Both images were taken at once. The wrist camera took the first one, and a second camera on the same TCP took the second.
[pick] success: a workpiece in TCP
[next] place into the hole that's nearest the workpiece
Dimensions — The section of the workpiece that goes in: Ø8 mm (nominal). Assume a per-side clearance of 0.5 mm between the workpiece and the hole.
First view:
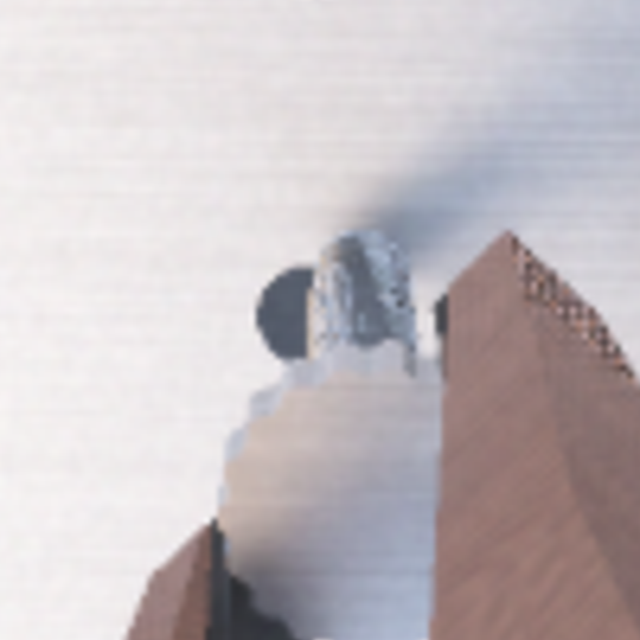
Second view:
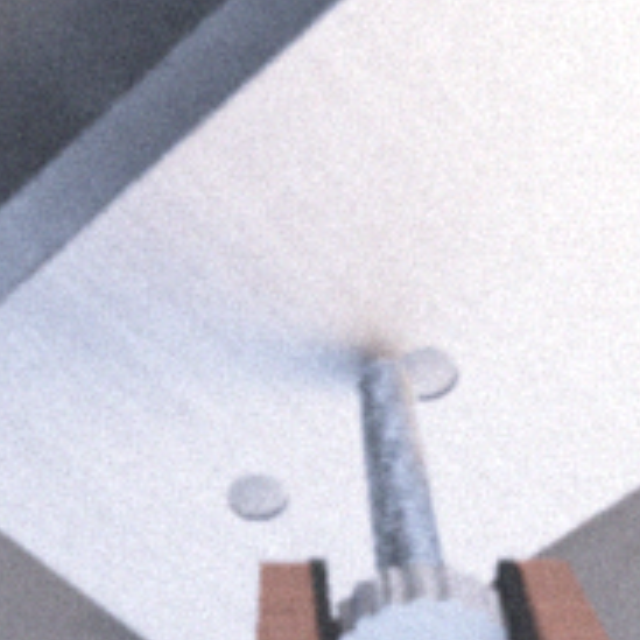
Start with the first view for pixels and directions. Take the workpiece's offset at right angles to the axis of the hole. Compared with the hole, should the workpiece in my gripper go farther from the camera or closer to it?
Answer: It should go farther from the camera.

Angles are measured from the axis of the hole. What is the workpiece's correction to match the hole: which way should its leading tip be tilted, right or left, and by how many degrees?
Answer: Right, 2 degrees

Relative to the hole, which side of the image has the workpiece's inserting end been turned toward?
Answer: Left

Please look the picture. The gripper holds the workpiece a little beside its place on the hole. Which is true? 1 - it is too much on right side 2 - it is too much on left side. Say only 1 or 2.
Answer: 1

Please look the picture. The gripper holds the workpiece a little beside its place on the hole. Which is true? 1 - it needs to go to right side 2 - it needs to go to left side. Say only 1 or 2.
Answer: 2

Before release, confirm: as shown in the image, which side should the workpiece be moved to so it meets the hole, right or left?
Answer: Left
